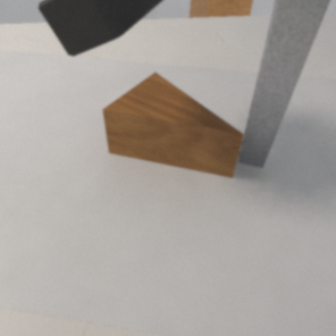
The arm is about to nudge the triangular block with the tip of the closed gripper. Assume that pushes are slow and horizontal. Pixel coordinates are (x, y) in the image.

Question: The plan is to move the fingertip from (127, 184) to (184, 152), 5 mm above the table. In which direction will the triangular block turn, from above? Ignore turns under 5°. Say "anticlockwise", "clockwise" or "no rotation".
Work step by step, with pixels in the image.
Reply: In the image, it goes mostly right.
The center of mass is at (163, 124). Projected to the push's height, it's at (163, 139).
The push's line passes below the center of mass.
Pushing right, below the center of mass, turns it counterclockwise.
Answer: anticlockwise
